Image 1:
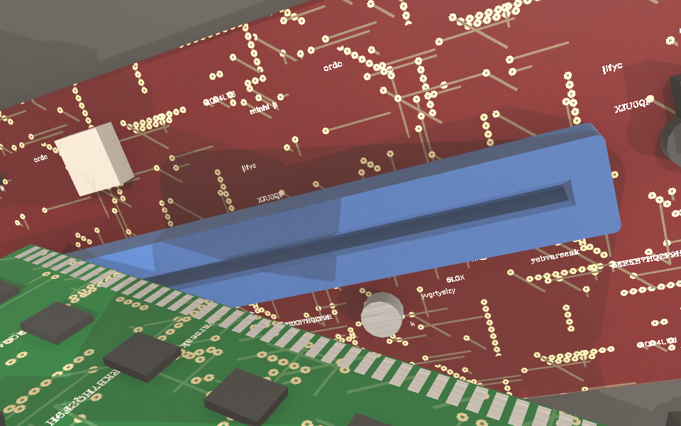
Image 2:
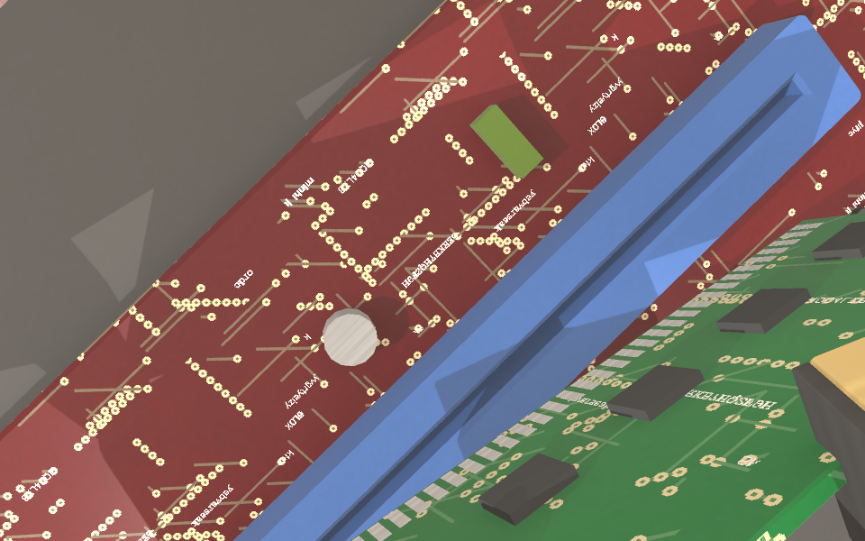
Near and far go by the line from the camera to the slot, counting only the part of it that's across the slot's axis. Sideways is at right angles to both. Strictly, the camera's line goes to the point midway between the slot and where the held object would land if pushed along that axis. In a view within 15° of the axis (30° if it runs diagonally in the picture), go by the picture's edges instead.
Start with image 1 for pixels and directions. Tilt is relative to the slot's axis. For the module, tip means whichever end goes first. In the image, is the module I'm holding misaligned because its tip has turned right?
Yes
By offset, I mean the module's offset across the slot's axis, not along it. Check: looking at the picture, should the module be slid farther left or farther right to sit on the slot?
Farther left
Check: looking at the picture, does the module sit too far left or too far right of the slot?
Too far right
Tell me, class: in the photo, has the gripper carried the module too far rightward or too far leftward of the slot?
It has carried it too far rightward.
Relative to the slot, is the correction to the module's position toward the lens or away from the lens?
Away from the lens
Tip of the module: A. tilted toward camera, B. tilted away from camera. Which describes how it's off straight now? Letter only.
A
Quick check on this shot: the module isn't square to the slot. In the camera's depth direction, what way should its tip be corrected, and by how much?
Away from the camera, 13°
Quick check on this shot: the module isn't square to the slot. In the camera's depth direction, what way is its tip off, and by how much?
Toward the camera, 13°
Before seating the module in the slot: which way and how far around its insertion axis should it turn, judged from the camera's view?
counterclockwise 18°
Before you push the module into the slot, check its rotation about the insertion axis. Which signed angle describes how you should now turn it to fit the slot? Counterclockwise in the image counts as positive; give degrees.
+18°
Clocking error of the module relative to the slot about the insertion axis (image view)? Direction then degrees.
CW 18 deg
